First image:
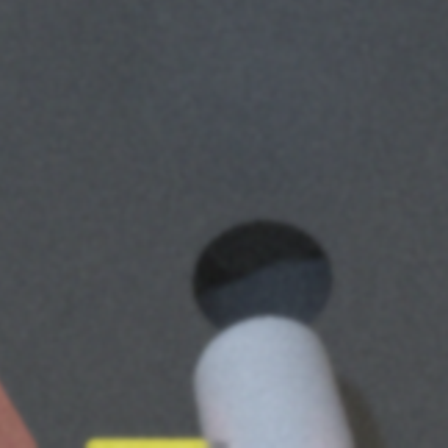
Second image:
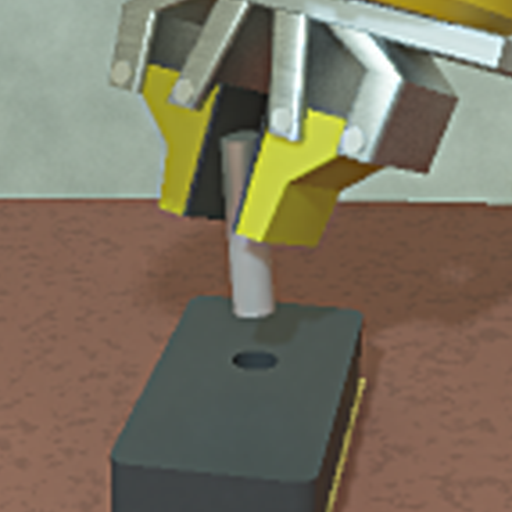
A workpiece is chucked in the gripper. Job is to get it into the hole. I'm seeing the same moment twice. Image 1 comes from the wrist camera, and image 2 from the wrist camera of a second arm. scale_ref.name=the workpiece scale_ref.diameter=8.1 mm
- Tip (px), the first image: (262, 376)
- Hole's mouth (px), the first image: (262, 281)
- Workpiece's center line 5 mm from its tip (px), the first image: (275, 431)
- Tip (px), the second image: (254, 310)
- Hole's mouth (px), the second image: (255, 360)
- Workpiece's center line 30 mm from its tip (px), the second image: (243, 163)
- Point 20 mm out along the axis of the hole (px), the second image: (258, 268)
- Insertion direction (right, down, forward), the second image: [-0.06, 0.88, 0.48]
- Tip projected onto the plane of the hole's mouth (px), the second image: (252, 362)
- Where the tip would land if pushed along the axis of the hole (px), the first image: (258, 265)

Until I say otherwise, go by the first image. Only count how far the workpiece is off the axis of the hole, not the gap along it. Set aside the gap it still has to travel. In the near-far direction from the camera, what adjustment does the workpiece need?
Move it farther from the camera.

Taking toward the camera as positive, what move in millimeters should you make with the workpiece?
-1.3 mm
